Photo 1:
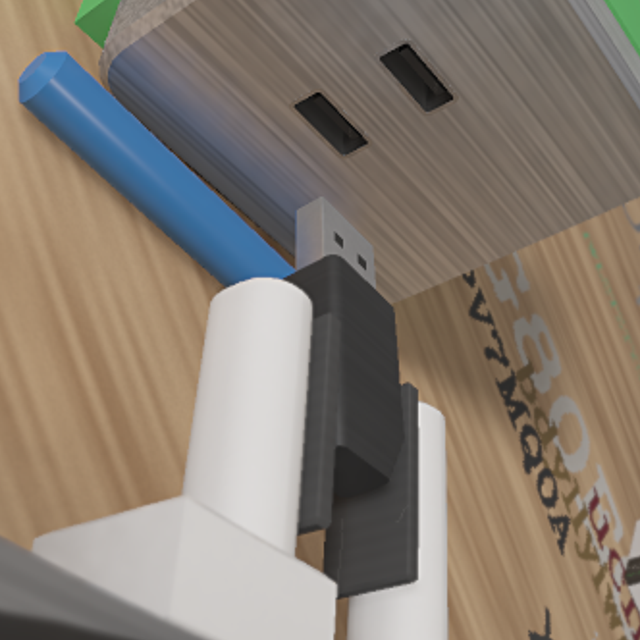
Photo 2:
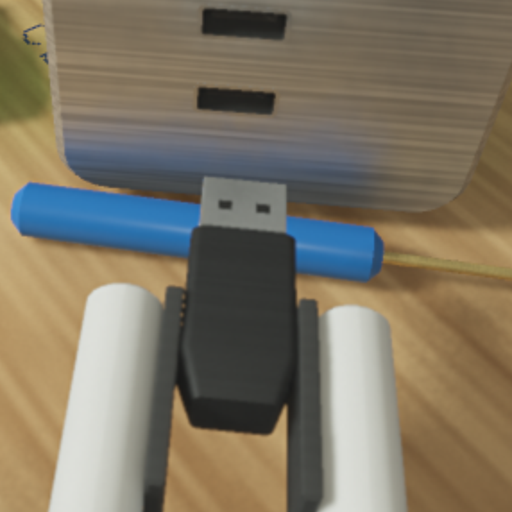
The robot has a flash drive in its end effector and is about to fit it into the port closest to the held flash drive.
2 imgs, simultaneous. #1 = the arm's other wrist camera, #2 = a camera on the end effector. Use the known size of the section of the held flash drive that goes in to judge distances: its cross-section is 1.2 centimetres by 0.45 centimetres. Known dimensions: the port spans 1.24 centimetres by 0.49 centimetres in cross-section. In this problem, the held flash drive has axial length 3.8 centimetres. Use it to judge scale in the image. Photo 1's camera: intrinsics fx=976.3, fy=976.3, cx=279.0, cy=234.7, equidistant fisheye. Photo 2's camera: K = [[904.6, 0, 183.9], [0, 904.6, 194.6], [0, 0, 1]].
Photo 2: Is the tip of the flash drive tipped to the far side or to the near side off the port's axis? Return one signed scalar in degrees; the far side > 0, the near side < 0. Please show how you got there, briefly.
Tip at (243, 190)
30 mm back along its center line: (236, 358)
If it were straight, that would be at (235, 369)
The difference has a component of 10.9 px to the near side
At about 4.34 px/mm, that's 10.9 / 4.34 = 2.5 mm
Its rear end leans asin(2.5 / 30) = 5° that way, so its tip points to the far side
Final answer: +5
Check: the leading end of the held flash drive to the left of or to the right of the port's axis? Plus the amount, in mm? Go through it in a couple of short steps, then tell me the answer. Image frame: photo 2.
Tip at (243, 190), port at (235, 100)
Gap along the axis ≈ 19.5 mm
Pushed straight in, it lands at (247, 101)
Its miss has a component of 11.8 px right
Scale that way ≈ 6.25 px/mm
Offset = 11.8 / 6.25 = 1.9 mm
Final answer: 1.9 mm right
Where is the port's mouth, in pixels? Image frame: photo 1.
(331, 124)
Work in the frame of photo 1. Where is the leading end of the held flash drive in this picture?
(335, 228)
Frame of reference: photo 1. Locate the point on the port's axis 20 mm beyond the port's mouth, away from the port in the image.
(325, 223)
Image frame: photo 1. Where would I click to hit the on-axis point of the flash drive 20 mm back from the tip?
(339, 343)
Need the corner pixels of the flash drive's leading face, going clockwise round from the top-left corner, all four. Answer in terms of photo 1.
(295, 209), (322, 194), (373, 246), (347, 259)
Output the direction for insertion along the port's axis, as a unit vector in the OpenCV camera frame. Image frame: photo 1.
[0.08, -0.74, 0.67]
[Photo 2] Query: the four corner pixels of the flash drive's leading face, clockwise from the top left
(204, 175), (286, 183), (282, 206), (201, 197)
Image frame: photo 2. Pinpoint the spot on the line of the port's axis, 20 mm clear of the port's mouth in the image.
(230, 193)
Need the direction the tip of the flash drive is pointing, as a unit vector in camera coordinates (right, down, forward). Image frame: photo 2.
[0.08, -0.68, 0.73]
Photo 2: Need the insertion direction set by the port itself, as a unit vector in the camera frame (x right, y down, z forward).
[0.08, -0.74, 0.67]
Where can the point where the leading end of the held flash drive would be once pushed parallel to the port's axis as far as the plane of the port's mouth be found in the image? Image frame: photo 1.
(340, 131)
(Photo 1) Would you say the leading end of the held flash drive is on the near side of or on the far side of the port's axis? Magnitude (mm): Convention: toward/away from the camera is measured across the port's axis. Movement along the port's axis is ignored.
1.4 mm to the far side
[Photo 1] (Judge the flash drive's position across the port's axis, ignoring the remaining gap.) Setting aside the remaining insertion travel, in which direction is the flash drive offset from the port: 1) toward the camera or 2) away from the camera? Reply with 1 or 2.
2
